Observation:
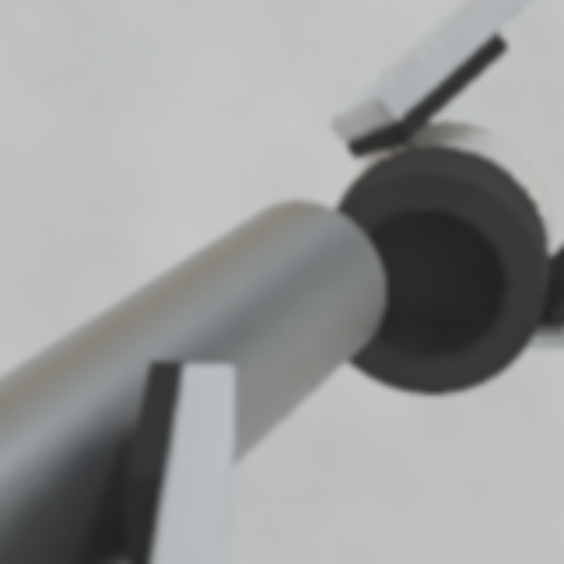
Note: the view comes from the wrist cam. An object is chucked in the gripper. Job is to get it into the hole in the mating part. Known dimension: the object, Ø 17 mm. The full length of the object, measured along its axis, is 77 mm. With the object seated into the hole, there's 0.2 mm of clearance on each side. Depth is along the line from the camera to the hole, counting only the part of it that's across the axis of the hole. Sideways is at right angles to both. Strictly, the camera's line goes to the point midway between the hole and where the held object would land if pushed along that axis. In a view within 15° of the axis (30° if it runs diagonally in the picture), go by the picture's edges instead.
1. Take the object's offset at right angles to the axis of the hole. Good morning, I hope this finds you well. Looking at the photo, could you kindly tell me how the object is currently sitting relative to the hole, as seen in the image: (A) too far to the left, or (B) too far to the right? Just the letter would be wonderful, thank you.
A
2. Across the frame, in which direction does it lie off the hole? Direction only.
left
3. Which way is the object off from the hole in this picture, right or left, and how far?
Left, 11.8 mm
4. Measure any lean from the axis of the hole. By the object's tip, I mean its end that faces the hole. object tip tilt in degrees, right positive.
12.4
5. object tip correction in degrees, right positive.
-12.4
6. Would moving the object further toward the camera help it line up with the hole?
No
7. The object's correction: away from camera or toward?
Away from the camera.
